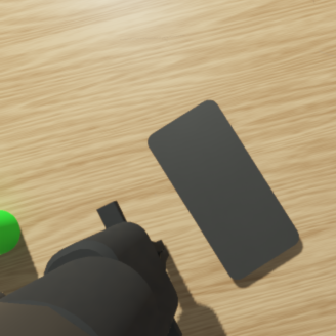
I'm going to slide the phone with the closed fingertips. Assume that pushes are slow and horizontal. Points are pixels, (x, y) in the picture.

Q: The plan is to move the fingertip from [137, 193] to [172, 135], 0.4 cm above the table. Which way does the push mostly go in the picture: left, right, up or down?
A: up

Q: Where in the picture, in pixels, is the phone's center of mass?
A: [223, 188]

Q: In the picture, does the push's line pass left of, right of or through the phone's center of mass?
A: Left of it

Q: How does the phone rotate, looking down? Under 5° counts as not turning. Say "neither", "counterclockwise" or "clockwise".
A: clockwise
